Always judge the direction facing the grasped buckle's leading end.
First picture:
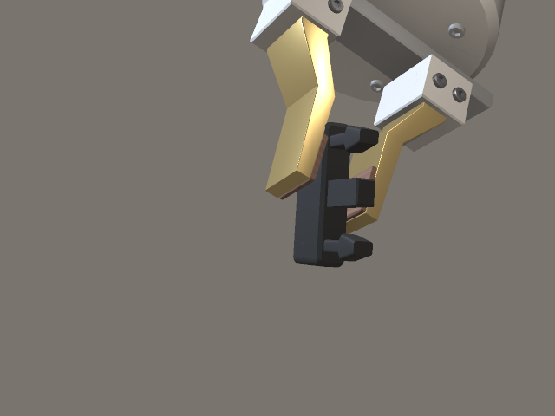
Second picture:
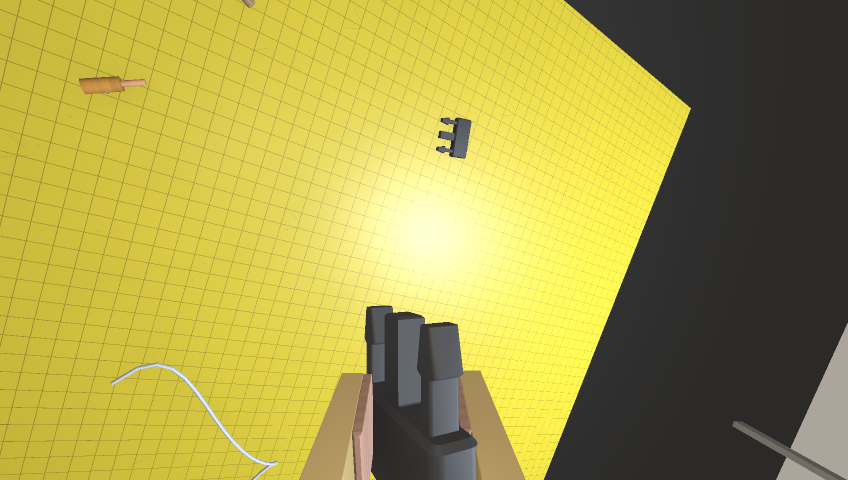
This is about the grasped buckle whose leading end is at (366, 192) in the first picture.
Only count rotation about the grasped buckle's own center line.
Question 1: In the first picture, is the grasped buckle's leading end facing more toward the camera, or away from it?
toward
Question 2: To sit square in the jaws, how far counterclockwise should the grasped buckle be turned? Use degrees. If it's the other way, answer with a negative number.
-24.5
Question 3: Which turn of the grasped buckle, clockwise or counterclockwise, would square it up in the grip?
clockwise
